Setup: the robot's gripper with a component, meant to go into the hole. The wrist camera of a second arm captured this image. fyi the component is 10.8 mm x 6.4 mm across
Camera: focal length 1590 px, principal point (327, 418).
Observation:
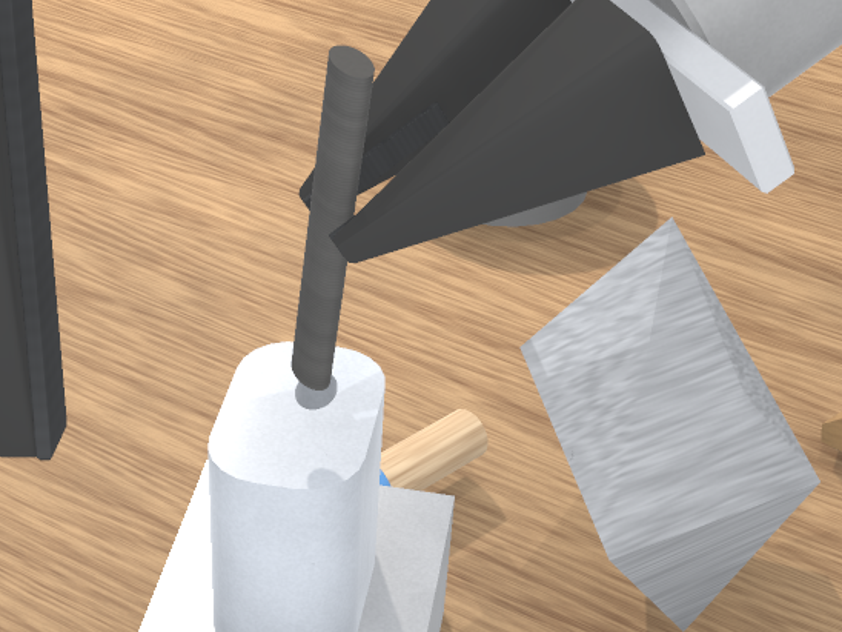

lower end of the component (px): (310, 372)
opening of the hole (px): (316, 389)
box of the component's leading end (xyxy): [291, 354, 330, 390]
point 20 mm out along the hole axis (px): (318, 303)
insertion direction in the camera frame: [-0.02, 0.78, 0.63]
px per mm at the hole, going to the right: 5.2
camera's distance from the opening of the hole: 30.3 cm
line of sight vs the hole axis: 52 degrees
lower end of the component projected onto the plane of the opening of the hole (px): (309, 422)
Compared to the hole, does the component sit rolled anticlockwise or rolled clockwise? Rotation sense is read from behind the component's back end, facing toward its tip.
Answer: anticlockwise
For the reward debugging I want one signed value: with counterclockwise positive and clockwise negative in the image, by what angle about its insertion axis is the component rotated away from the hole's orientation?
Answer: 33°
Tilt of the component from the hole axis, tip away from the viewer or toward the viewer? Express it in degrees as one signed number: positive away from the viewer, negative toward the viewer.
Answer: 1
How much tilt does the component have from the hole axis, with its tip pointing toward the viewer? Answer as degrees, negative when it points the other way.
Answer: -1
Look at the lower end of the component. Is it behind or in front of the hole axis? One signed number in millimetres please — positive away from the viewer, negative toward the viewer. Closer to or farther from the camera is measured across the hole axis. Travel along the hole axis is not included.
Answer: -9.9
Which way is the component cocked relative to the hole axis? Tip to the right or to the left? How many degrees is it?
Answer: 5 degrees left
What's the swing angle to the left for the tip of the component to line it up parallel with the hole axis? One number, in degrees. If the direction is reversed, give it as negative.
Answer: -5
